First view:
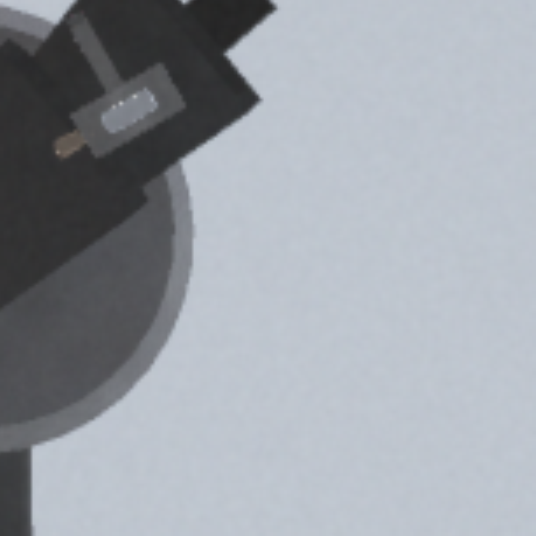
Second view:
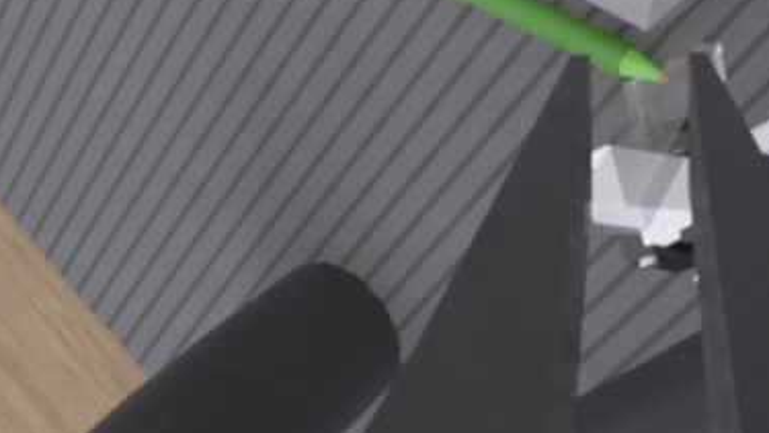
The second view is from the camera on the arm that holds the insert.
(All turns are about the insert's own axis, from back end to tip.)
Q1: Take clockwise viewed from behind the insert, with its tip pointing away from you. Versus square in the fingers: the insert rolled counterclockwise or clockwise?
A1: Counterclockwise
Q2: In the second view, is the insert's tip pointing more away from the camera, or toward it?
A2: Away
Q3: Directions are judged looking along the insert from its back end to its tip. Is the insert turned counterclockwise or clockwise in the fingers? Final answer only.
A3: Counterclockwise
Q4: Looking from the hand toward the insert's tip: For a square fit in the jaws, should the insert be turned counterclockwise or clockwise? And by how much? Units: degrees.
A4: Clockwise, 10.3°
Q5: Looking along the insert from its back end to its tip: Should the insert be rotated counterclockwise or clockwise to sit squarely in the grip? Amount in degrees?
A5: Clockwise, 10.3°
